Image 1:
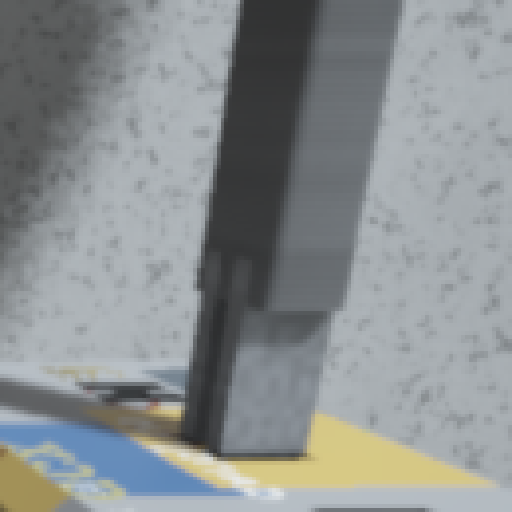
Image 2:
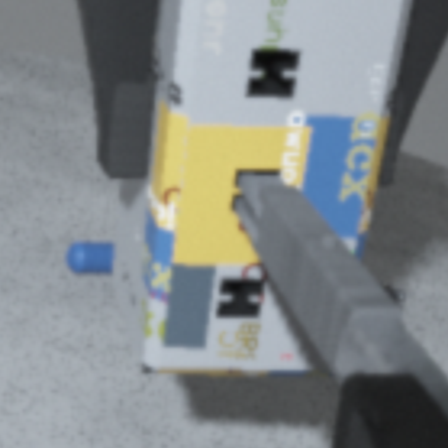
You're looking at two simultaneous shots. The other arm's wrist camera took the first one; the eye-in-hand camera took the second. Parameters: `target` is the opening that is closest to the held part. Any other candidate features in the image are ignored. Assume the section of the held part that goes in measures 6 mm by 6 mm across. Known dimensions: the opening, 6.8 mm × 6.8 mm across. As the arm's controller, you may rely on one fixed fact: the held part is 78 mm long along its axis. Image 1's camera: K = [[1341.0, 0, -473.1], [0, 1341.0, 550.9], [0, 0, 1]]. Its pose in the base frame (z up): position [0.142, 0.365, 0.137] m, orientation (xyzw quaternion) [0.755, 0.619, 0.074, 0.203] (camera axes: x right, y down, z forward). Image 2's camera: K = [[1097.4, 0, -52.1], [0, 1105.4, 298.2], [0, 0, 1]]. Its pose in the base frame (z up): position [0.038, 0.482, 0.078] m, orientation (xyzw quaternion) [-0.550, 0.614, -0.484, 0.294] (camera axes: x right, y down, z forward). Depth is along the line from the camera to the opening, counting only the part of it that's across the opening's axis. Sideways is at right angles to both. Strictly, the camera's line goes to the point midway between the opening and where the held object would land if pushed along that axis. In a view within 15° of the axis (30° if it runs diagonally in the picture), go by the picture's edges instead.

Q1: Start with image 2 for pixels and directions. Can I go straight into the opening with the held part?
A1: Yes. It's lined up and straight, so push it straight in.

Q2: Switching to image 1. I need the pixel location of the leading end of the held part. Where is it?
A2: (240, 443)

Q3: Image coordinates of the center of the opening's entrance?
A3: (241, 446)

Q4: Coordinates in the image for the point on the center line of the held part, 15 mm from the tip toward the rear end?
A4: (278, 225)

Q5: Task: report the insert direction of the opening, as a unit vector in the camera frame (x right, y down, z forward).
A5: [0.00, 0.94, 0.33]

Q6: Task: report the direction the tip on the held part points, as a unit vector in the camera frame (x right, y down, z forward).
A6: [0.01, 0.94, 0.33]

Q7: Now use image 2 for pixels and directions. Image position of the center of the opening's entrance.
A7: (255, 191)

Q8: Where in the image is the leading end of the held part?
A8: (256, 192)

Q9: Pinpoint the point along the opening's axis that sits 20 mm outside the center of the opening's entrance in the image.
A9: (293, 243)

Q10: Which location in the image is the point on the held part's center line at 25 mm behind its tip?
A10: (305, 260)

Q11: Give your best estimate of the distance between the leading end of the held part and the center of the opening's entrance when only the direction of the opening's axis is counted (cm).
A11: 0.0

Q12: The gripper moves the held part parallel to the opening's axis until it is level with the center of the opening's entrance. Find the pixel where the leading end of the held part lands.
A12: (255, 192)

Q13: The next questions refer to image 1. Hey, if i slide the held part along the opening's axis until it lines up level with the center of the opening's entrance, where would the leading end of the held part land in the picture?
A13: (240, 446)

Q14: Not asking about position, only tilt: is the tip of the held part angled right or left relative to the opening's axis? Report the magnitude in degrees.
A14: 0.2° right

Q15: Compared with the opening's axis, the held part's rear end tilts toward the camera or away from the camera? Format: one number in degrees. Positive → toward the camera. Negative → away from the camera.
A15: +0.1

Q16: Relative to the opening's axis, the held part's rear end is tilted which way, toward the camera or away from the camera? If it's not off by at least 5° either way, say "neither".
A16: neither
